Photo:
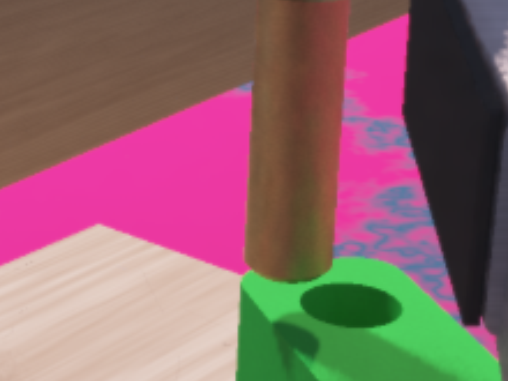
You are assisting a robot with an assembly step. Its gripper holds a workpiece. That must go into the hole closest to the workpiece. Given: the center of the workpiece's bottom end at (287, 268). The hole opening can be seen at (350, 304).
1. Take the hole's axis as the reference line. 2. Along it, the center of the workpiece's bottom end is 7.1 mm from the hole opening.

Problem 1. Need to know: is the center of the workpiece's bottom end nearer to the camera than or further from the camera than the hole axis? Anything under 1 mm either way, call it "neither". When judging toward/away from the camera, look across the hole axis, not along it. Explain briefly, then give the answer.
Bottom at (287, 268), hole at (350, 304)
Gap along the axis ≈ 7.1 mm
Pushed straight in, it lands at (285, 314)
Its miss has a component of 15.0 px nearer to the camera
Scale that way ≈ 3.04 px/mm
Offset = 15.0 / 3.04 = 4.9 mm
=> Nearer

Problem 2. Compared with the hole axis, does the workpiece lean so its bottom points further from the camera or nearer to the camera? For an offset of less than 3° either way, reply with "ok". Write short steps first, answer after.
Bottom at (287, 268)
30 mm back along its center line: (299, 65)
If it were straight, that would be at (299, 65)
The difference has a component of 0.0 px further from the camera
At about 2.11 px/mm, that's 0.0 / 2.11 = 0.0 mm
Its top leans asin(0.0 / 30) = 0° that way
=> ok

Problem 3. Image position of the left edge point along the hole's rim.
(299, 300)

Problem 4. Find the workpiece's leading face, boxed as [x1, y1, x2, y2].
[252, 253, 323, 283]

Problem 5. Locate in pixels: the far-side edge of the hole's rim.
(351, 283)

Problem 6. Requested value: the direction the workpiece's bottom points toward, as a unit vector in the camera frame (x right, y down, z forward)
[-0.03, 0.97, 0.25]

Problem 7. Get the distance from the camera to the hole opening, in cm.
23.0 cm

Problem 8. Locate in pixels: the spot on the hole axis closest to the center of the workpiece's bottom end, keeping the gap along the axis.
(354, 259)
